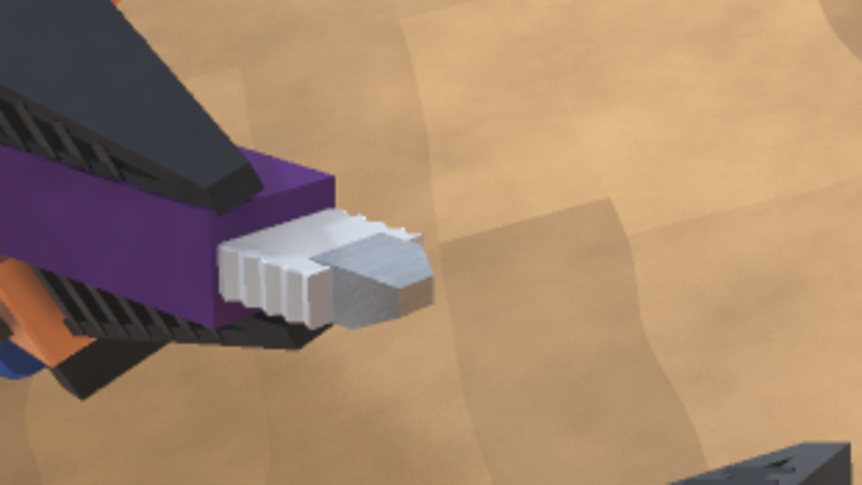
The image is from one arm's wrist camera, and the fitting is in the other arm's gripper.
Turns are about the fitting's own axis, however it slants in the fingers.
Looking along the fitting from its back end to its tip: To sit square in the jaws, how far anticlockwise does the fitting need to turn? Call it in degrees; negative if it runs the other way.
-24
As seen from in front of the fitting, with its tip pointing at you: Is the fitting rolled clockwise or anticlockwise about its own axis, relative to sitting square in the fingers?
Clockwise
